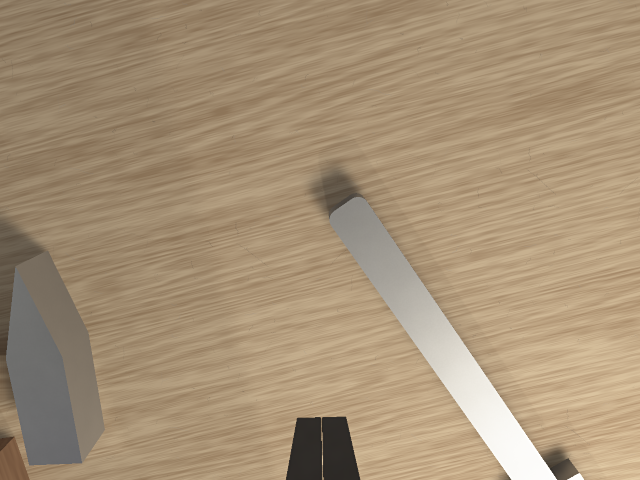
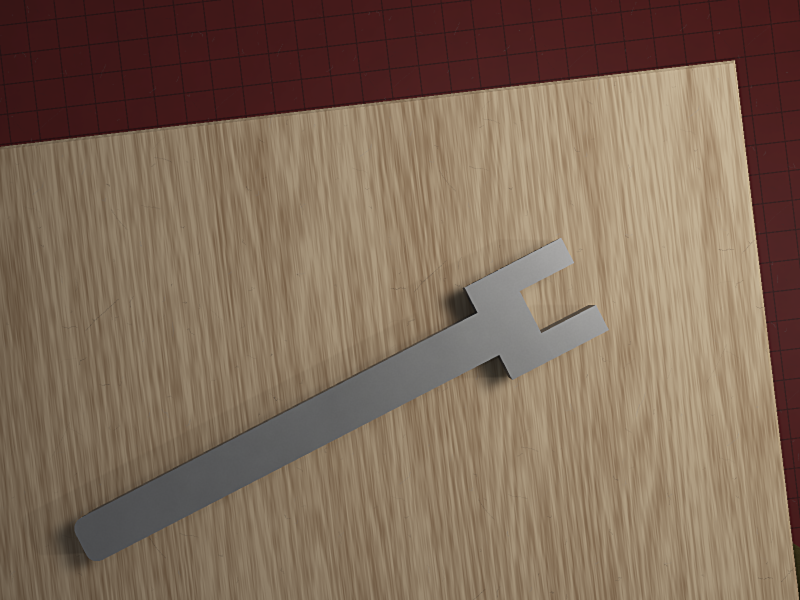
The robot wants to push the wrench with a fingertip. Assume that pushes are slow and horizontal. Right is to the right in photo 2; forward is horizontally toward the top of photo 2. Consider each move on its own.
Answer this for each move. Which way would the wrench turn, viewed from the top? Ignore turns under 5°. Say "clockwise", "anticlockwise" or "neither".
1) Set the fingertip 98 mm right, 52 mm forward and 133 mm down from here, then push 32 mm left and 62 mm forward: clockwise
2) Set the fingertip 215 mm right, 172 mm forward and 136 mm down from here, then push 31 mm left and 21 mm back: neither
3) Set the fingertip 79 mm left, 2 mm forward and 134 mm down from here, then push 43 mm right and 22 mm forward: neither
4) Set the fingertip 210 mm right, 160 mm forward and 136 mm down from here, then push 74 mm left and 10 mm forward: anticlockwise
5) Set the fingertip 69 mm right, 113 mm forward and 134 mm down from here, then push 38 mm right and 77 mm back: anticlockwise
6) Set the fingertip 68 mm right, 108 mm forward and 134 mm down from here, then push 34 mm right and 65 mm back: anticlockwise
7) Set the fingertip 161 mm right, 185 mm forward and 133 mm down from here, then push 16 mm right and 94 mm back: clockwise
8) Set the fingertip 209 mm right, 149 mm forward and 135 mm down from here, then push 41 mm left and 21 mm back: neither
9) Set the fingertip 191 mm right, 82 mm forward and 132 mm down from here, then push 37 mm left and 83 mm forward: anticlockwise
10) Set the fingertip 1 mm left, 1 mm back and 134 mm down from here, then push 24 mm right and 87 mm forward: clockwise
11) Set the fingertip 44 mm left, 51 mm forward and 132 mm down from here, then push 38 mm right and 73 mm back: anticlockwise
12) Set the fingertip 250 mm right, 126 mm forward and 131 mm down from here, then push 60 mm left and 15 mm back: neither
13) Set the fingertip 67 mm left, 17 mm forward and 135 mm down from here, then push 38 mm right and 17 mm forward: neither
